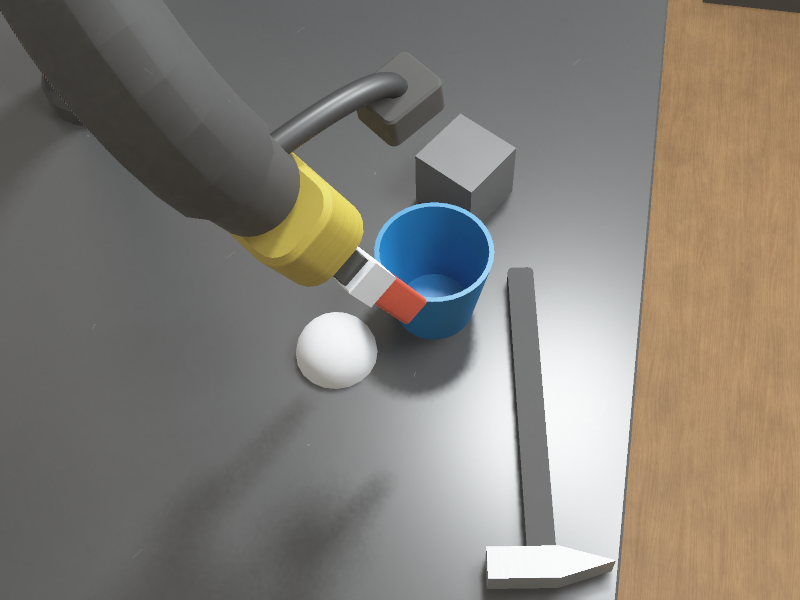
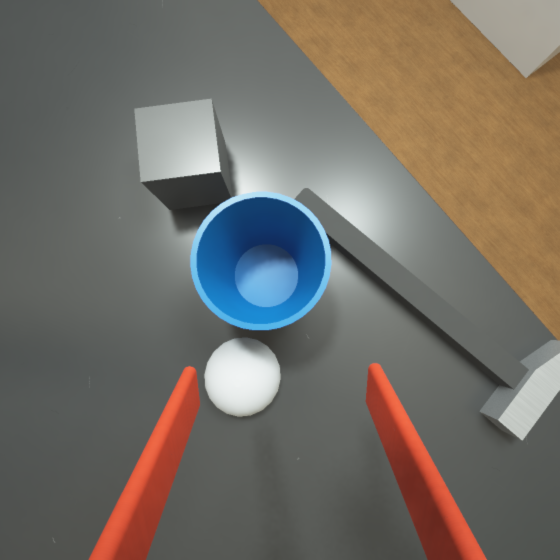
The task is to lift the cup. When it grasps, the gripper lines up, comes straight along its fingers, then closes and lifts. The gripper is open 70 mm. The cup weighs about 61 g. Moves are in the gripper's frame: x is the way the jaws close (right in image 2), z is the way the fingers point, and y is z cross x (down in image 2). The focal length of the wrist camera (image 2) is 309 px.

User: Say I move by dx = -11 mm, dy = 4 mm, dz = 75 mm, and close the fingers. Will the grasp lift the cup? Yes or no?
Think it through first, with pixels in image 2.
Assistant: Open fingertips: (210, 319) and (317, 317)
Their height above the table: 53 mm
Way in: clear.
The fingers overlap it by 22 mm from their tips.
They only catch its edge, so the first finger pushes it aside.
Answer: No
